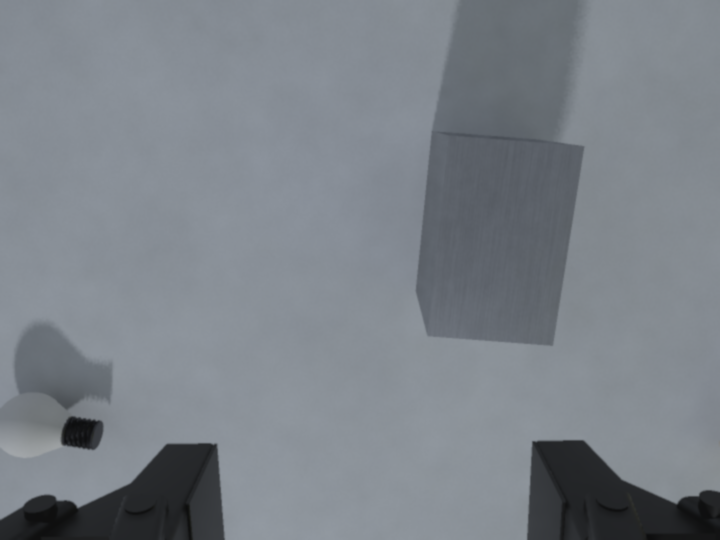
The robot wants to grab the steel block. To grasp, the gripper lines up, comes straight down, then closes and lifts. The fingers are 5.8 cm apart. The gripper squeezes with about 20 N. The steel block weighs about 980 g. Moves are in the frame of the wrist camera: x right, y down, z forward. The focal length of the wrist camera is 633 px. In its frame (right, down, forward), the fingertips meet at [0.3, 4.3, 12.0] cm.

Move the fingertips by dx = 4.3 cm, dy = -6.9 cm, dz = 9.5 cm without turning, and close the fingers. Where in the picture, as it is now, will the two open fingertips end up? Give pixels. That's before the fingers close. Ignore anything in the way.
[408, 196] and [579, 193]

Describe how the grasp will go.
It's held firmly, and lifts cleanly.

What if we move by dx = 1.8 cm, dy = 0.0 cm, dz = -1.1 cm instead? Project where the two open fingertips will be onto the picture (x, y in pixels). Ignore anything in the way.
[315, 522] and [653, 520]

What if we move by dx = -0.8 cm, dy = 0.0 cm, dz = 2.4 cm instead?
[211, 461] and [466, 459]

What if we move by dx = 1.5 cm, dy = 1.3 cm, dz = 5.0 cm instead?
[317, 480] and [534, 479]

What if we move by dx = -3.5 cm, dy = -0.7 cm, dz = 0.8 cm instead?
[60, 452] and [345, 449]
